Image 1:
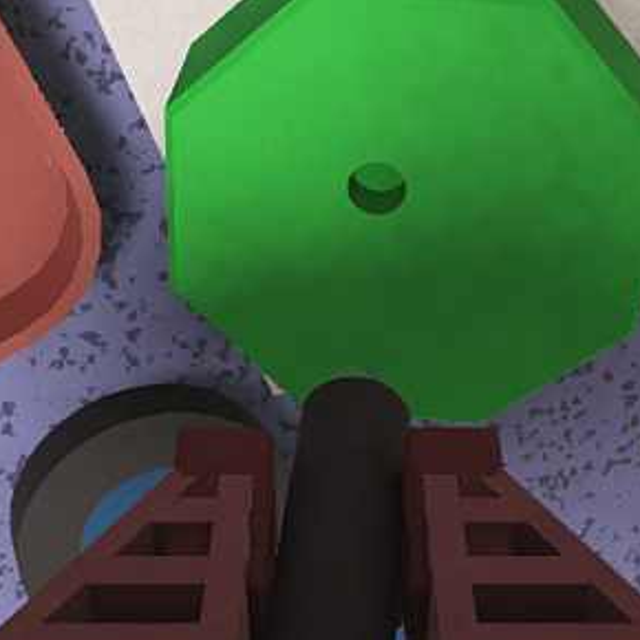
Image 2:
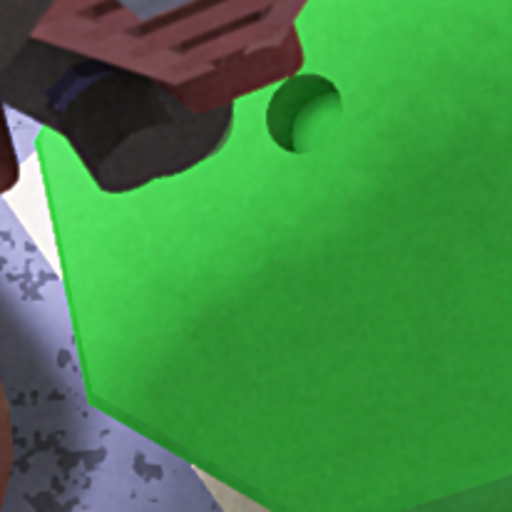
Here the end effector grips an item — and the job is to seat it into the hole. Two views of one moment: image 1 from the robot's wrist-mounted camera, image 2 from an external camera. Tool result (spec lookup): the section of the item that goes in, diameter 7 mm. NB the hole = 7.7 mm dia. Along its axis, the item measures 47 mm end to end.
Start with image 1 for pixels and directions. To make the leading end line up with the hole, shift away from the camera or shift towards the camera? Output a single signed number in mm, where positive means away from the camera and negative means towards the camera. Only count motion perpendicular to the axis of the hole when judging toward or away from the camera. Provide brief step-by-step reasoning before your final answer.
Image 1: leading end at [359, 387], hole at [376, 188]
Image 2: leading end at [197, 123], hole at [304, 113]
Let g be the gap along the axis, d the offset away from image 1's camera, and s the offset to the right in image 1
s ≈ 1.0 mm
In image 1 it looks 23.0 mm out along the axis: 0.49 g + 0.87 d = 23.0
In image 2 it looks 6.7 mm out along the axis: 0.48 g - 0.68 d - 0.56 s = 6.7
Solving: g = 29.2 mm, d = 10.0 mm
Final answer: -10.0
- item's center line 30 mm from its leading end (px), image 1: [337, 569]
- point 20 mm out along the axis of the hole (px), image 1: [365, 272]
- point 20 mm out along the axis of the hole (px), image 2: [212, 49]
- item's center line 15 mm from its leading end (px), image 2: [112, 69]
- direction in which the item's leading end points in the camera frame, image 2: [0.37, 0.24, 0.90]
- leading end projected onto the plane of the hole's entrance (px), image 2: [334, 209]
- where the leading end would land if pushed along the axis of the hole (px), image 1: [376, 254]
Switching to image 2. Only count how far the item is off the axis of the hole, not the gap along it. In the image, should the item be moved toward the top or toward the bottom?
Top
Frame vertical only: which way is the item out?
Toward the bottom
